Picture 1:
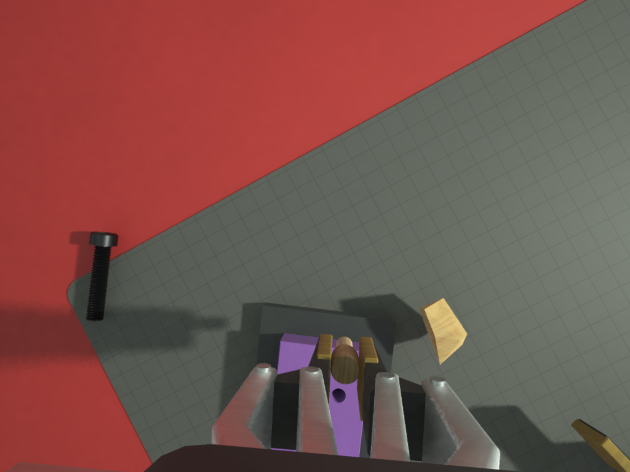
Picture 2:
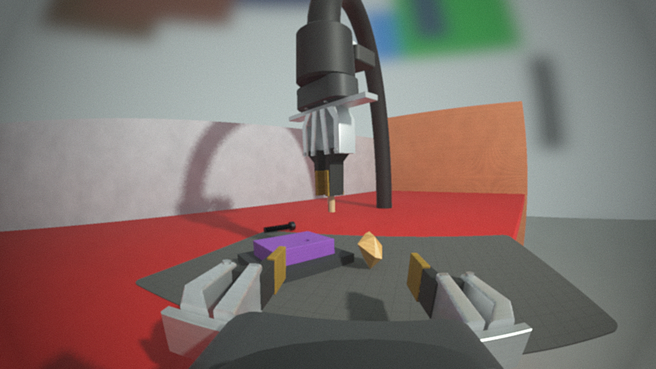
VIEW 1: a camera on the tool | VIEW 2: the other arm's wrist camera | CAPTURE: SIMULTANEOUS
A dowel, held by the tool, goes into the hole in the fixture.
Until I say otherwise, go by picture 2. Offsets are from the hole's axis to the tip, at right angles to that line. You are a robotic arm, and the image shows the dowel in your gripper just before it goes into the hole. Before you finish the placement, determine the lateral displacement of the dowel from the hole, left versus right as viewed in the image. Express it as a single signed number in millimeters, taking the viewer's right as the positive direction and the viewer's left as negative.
+29 mm
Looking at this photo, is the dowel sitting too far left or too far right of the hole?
It's sitting too far right.
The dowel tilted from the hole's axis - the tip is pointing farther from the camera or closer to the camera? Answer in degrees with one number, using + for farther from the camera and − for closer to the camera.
0
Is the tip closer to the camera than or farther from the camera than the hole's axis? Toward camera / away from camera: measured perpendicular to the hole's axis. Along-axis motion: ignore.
farther
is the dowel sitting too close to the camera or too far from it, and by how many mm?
too far from the camera, 22 mm
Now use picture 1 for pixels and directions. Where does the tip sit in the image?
x=344, y=344
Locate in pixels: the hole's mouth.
x=338, y=395
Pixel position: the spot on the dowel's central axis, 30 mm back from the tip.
x=345, y=367
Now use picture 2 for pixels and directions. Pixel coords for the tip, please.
x=331, y=211
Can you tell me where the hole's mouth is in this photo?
x=305, y=240
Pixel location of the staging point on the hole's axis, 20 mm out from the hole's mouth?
x=304, y=221
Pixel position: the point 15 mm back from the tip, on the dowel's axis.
x=331, y=198
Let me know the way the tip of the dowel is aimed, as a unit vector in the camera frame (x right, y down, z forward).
[0.03, 1.00, 0.05]
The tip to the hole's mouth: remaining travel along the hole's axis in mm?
26 mm
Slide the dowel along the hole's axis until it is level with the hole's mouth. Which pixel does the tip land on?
x=332, y=234
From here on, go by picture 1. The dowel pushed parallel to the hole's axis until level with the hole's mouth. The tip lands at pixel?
x=343, y=330
